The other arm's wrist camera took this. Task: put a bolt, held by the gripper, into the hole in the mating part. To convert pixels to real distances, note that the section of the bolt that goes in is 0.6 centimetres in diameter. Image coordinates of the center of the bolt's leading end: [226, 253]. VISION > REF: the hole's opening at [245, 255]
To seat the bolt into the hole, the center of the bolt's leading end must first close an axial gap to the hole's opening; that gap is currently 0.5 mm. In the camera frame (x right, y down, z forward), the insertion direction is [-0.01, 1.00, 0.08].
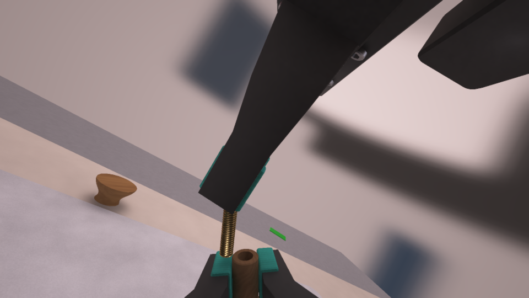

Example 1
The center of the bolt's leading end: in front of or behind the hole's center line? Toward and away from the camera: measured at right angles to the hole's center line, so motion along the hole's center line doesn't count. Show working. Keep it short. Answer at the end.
Leading end at [226, 253], hole at [245, 255]
Gap along the axis ≈ 0.5 mm
Pushed straight in, it lands at [226, 254]
Its miss has a component of 2.6 px away from the viewer
Scale that way ≈ 1.39 px/mm
Offset = 2.6 / 1.39 = 1.9 mm
So: Behind

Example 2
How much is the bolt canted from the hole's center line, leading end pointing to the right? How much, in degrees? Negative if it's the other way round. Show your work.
Leading end at [226, 253]
10 mm back along its center line: [228, 232]
If it were straight, that would be at [225, 231]
The difference has a component of 2.4 px to the right
At about 2.37 px/mm, that's 2.4 / 2.37 = 1.0 mm
Its rear end leans asin(1.0 / 10) = 6° that way, so its leading end points to the left
So: -6
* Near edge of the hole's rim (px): [245, 260]
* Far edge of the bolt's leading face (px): [226, 249]
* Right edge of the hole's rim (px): [253, 255]
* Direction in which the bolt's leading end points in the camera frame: [-0.11, 0.98, 0.13]
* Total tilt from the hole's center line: 7 degrees
